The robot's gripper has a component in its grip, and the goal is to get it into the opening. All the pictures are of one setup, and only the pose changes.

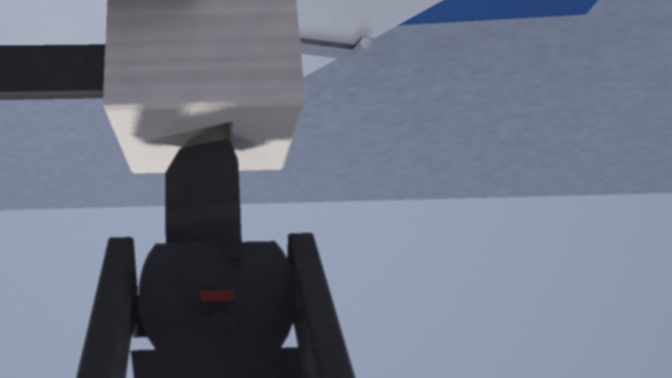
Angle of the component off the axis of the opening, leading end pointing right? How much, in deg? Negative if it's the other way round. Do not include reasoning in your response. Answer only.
0

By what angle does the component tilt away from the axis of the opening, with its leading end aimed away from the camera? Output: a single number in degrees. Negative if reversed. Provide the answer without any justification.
-2

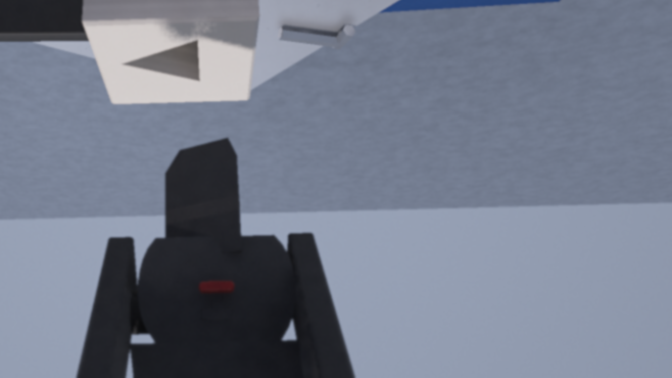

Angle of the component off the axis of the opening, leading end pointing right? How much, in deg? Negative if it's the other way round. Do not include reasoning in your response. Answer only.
0

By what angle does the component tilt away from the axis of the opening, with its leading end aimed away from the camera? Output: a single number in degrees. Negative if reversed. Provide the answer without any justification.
+3

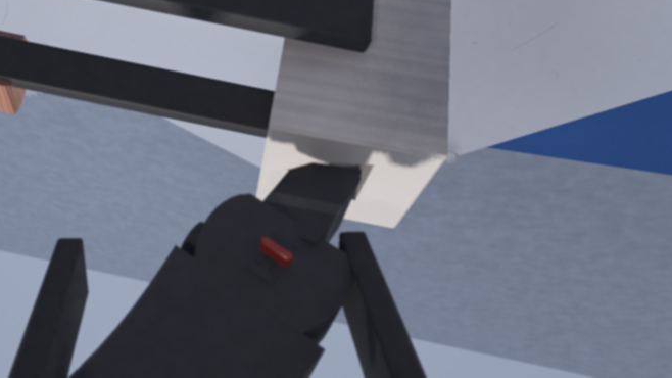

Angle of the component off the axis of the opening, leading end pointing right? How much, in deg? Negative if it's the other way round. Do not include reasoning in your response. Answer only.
+22

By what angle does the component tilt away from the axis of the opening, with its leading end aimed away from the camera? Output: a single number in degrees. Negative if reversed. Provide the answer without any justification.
+19

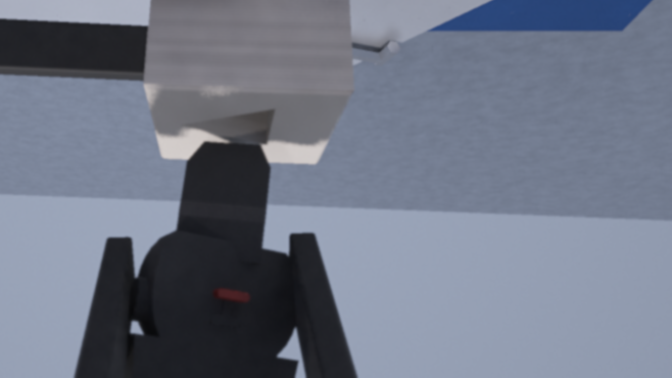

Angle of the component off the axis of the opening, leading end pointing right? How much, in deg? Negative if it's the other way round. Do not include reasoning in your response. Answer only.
+6
